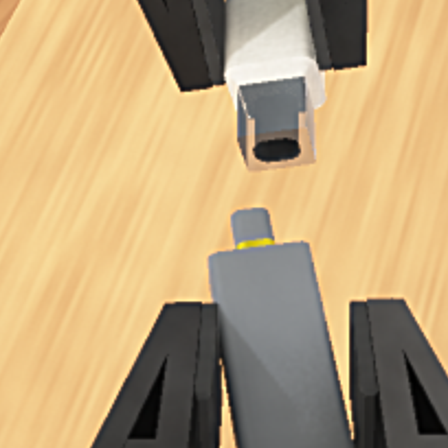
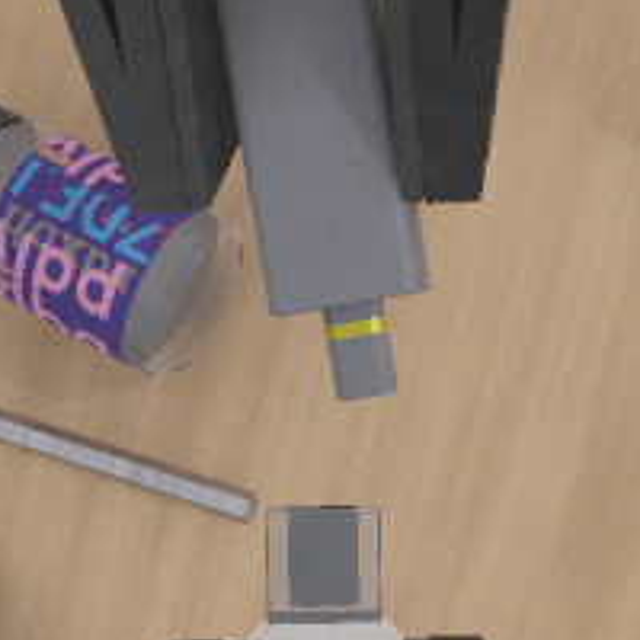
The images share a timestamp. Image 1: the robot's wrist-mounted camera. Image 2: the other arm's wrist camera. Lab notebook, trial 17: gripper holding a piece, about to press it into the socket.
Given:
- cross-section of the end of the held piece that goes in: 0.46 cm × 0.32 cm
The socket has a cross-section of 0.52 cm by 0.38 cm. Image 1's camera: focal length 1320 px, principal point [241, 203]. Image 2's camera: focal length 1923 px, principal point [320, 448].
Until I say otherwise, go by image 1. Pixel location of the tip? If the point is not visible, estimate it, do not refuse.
[249, 216]
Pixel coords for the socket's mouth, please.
[276, 150]
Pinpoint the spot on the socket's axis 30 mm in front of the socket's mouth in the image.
[281, 374]
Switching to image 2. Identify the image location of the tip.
[368, 397]
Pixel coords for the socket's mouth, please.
[322, 508]
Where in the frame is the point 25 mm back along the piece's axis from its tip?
[311, 64]
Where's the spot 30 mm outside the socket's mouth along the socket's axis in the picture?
[313, 100]
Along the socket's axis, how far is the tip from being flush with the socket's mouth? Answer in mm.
8.1 mm
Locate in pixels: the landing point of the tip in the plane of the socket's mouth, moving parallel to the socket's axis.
[370, 506]
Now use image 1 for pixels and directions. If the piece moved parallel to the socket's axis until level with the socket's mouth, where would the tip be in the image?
[249, 161]
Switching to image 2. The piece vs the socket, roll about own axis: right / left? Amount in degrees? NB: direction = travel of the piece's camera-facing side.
Left, 11 degrees
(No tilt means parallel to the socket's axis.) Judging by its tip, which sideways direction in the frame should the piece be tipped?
Left
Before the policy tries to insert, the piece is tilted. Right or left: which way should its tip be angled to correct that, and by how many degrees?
Left, 9 degrees
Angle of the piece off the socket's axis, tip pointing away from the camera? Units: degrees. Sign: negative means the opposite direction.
0
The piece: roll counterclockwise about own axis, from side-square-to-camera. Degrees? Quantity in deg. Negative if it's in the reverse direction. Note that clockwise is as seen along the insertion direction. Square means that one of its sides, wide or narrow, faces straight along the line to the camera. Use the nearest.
-10
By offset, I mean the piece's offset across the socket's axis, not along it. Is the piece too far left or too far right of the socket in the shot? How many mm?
Right, 3.6 mm
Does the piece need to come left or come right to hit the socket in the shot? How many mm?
Left, 3.6 mm
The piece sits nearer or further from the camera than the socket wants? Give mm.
Further, 1.4 mm.
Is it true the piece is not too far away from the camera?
No
